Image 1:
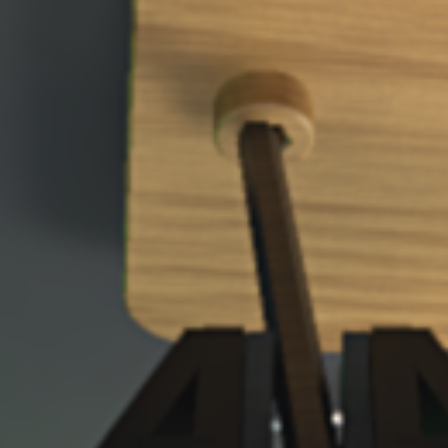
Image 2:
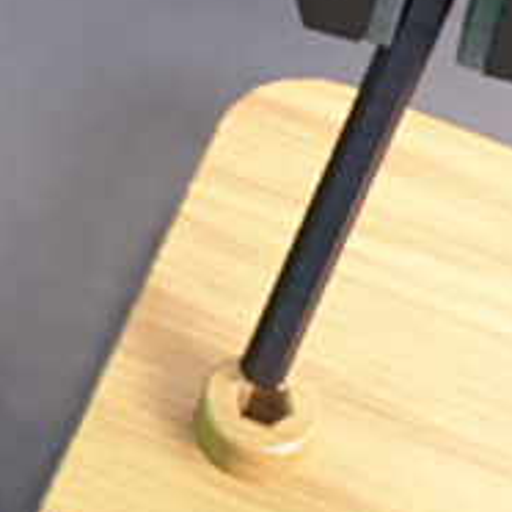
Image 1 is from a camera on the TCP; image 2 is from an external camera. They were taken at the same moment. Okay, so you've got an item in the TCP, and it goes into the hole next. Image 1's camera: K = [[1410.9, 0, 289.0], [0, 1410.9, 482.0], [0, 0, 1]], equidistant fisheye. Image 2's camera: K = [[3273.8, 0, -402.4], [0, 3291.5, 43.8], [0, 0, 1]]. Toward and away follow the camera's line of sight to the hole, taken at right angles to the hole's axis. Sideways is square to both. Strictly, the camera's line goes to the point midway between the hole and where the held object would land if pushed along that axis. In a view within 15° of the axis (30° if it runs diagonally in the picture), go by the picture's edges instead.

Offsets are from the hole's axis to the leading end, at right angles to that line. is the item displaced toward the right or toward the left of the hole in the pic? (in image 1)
toward the left
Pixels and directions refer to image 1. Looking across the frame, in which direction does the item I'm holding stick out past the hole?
To the left.
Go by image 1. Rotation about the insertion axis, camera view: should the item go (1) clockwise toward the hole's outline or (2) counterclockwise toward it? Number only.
1
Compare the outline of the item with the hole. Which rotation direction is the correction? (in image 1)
Clockwise
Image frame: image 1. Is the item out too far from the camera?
No
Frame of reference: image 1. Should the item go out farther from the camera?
Yes
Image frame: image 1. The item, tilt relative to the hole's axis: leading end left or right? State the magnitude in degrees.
left, 5°
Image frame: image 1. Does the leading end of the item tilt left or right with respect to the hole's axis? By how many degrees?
left, 5°
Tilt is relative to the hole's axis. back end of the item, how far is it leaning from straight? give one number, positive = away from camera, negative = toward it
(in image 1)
-20°
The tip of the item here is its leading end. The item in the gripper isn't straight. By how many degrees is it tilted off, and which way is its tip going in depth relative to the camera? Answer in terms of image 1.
20°, tip away from the camera
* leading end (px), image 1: (256, 135)
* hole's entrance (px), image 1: (264, 140)
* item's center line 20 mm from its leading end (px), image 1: (276, 247)
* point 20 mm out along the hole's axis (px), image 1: (265, 312)
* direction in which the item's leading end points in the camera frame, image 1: [-0.10, -0.66, 0.74]
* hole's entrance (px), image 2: (262, 399)
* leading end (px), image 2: (259, 377)
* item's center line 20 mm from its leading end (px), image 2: (346, 179)
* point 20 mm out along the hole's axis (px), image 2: (313, 255)
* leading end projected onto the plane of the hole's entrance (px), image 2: (258, 382)
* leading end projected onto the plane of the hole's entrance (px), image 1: (256, 129)
